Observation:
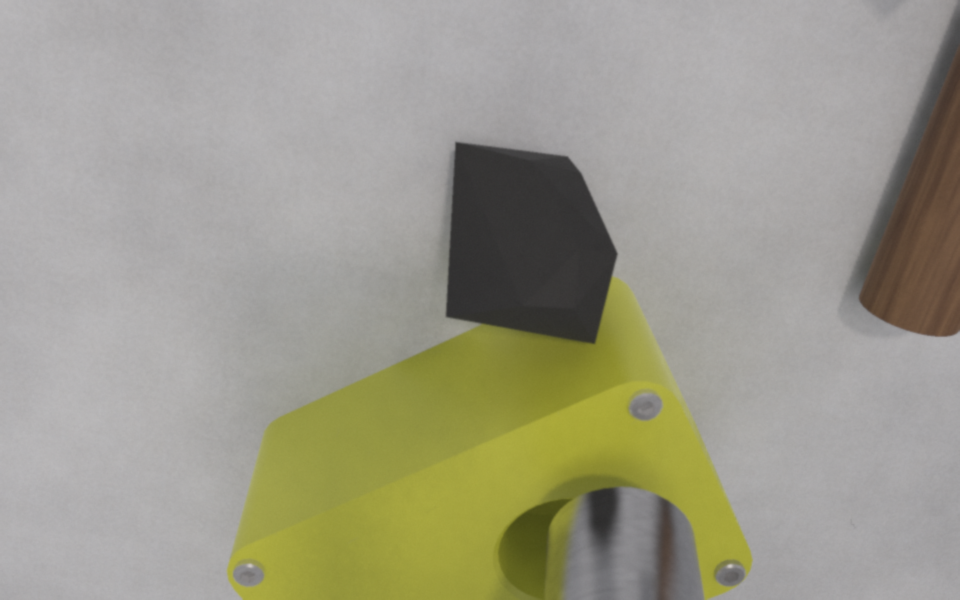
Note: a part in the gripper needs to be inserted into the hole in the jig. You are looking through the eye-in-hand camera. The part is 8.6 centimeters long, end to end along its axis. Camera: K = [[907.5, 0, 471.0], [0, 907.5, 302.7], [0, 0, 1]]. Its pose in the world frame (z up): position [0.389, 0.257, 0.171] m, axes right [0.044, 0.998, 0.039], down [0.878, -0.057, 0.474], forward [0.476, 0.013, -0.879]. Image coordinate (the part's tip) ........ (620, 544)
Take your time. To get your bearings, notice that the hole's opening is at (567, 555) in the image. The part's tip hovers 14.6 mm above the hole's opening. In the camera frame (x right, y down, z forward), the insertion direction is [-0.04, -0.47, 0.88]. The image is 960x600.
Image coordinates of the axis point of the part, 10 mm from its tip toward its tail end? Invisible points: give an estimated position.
(622, 588)
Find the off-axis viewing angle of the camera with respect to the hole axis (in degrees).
45
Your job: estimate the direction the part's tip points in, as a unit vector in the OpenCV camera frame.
[0.11, -0.48, 0.87]
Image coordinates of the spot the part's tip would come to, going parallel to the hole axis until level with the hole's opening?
(605, 488)
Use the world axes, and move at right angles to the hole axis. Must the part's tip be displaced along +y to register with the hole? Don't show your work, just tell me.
No
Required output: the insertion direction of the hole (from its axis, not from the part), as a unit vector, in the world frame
[0.00, 0.00, -1.00]
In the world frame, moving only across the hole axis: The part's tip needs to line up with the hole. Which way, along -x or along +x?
+x
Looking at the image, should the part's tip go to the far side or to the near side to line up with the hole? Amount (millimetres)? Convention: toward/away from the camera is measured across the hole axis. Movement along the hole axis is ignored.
15 mm to the far side
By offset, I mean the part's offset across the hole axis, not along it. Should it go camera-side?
No.
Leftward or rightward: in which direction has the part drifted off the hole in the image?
Rightward
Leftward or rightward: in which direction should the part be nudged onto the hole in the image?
Leftward
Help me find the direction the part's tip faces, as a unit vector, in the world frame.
[0.00, 0.14, -0.99]
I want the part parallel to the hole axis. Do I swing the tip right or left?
Left
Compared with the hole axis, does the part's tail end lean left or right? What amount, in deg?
8° left
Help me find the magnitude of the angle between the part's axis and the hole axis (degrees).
8
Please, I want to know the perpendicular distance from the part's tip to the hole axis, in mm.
18
